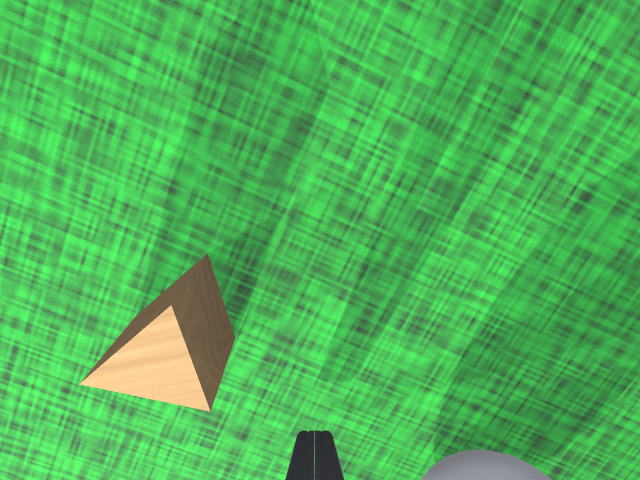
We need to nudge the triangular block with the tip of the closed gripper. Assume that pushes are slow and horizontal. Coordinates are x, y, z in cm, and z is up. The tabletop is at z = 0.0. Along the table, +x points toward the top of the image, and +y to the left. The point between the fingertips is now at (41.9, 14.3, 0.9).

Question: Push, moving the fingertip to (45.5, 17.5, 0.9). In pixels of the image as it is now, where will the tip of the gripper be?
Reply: (218, 345)

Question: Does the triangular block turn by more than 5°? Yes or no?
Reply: No
